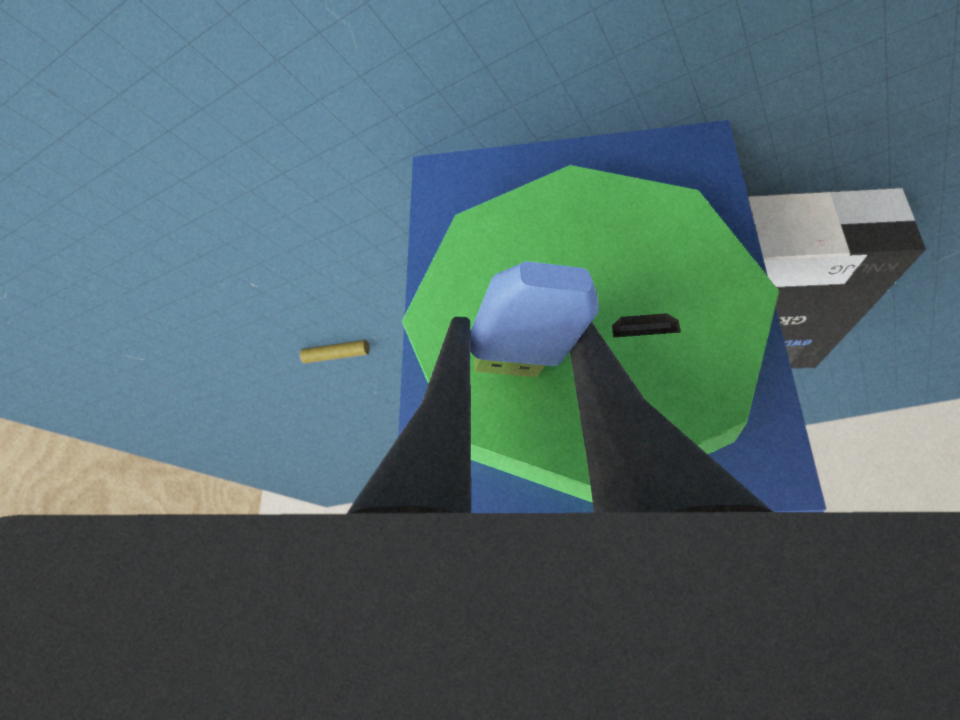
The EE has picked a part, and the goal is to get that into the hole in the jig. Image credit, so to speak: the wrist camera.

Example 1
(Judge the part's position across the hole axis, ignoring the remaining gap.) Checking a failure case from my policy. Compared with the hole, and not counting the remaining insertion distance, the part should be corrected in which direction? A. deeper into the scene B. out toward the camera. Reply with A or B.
A

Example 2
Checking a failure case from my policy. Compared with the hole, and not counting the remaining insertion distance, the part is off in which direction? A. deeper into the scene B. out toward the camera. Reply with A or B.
B

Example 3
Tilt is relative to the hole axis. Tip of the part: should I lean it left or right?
Right.

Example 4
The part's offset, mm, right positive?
-30.9 mm

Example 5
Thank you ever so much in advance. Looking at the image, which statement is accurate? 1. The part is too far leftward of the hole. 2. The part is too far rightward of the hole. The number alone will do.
1

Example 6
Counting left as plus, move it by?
-30.9 mm
